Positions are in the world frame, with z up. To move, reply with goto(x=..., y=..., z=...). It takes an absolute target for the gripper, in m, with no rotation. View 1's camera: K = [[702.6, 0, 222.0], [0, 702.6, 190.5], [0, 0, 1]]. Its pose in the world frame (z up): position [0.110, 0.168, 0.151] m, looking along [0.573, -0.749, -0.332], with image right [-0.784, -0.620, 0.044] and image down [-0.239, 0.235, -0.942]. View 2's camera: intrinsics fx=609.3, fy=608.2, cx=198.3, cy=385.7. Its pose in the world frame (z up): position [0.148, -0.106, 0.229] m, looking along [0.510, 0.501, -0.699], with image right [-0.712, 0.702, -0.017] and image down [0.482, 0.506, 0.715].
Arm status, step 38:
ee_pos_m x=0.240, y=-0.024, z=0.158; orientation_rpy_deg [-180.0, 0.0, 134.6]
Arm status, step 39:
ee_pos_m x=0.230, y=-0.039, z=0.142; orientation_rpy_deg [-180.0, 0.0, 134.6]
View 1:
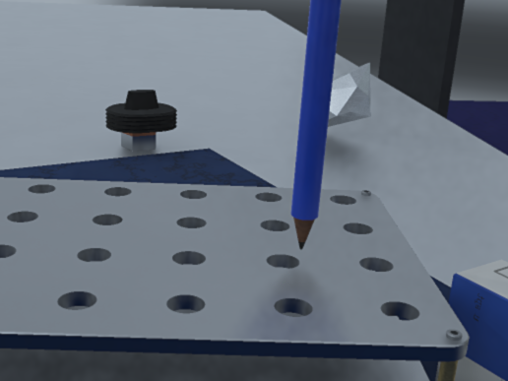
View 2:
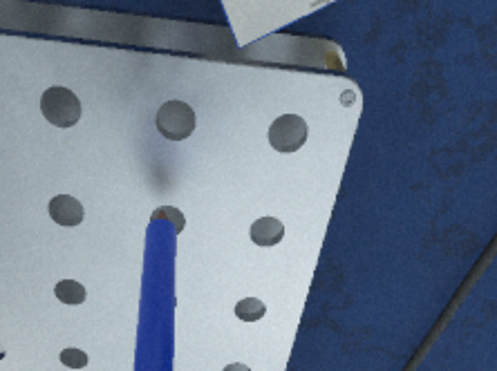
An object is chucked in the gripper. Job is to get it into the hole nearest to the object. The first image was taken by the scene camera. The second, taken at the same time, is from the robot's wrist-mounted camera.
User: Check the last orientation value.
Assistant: [-180.0, 0.0, 134.6]

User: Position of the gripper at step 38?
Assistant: x=0.240, y=-0.024, z=0.158
